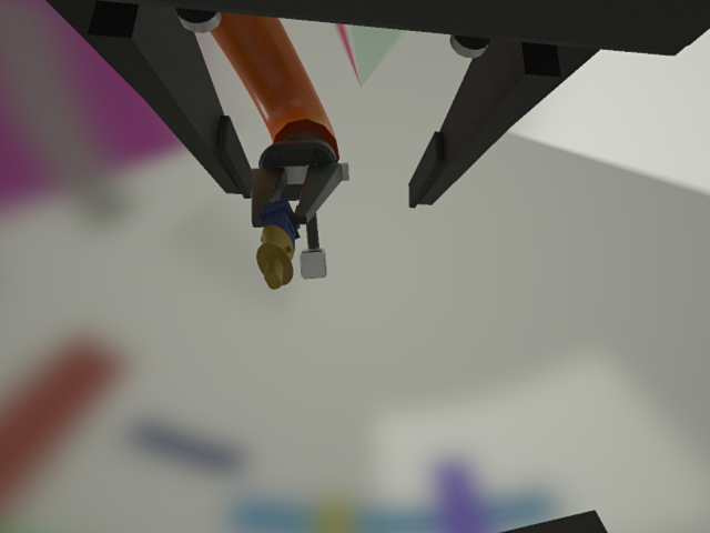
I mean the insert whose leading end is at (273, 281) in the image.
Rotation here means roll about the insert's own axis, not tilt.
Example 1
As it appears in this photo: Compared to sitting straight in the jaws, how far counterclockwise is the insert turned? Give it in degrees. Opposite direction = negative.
16
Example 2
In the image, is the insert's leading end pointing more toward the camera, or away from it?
toward
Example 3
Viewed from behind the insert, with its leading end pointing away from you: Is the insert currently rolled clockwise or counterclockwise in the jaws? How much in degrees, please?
clockwise, 16 degrees
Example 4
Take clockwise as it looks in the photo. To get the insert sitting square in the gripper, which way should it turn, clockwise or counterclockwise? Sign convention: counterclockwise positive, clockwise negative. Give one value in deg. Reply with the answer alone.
-16
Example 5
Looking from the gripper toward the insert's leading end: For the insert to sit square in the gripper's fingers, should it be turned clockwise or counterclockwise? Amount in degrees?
counterclockwise, 16 degrees
